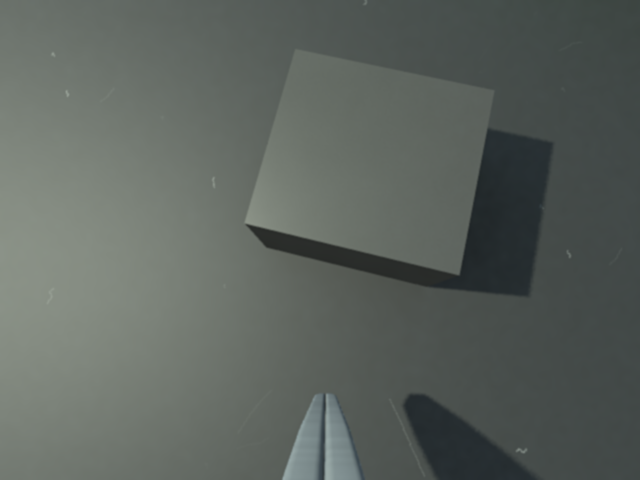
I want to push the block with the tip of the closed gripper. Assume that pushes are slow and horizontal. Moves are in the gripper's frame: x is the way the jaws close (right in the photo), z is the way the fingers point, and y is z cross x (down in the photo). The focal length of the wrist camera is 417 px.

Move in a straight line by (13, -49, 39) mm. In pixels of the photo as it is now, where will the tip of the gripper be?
(363, 201)

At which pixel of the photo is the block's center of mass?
(366, 178)

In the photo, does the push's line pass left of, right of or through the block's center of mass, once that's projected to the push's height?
Through it

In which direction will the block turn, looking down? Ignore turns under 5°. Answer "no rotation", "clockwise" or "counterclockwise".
no rotation

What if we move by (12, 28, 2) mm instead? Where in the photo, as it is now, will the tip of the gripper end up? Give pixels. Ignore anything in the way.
(362, 453)

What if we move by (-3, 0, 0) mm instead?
(315, 398)
